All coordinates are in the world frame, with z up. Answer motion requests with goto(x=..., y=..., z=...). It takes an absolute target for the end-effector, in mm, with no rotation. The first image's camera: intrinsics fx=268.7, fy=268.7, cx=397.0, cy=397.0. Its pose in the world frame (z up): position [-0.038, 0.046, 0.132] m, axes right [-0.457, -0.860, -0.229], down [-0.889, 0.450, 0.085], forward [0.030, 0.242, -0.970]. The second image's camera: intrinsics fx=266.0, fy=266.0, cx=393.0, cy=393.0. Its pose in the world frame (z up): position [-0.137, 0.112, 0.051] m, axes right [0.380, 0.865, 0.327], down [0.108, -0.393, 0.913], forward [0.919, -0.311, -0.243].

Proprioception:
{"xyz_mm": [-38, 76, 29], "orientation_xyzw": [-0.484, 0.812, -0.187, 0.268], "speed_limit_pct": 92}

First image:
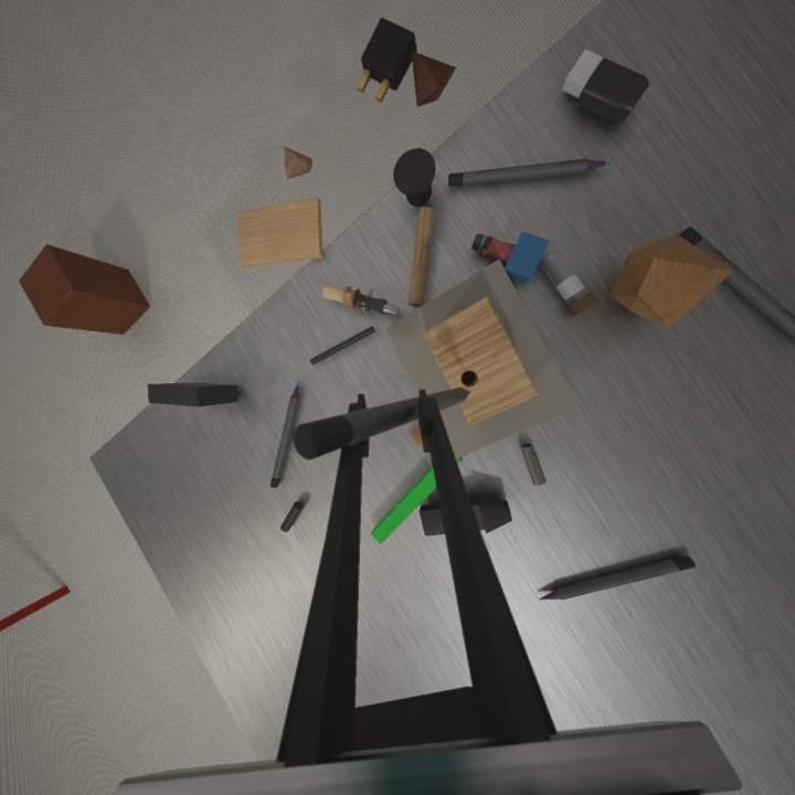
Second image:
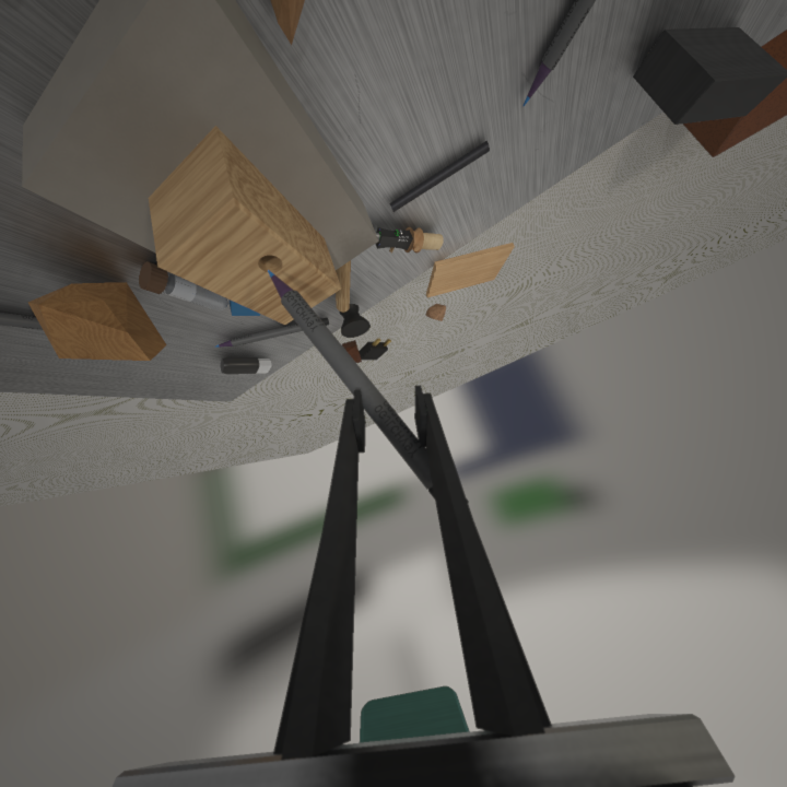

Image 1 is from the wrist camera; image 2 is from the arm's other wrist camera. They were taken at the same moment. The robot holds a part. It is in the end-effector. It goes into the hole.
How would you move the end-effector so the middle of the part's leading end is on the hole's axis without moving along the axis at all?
goto(x=-30, y=72, z=29)
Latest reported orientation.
[-0.484, 0.812, -0.187, 0.268]
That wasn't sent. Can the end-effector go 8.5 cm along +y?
goto(x=-38, y=161, z=29)
